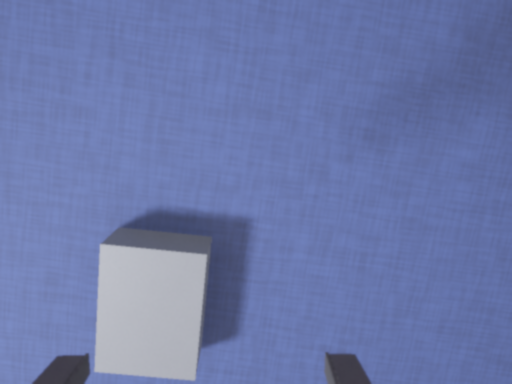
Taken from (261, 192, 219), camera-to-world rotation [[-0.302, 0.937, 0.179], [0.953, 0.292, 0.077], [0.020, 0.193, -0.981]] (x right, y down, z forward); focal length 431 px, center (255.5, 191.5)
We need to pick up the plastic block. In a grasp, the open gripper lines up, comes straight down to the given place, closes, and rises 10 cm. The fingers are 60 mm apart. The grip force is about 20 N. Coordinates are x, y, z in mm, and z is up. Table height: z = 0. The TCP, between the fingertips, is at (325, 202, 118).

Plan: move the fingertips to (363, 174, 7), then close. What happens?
It's held firmly, and lifts cleanly.
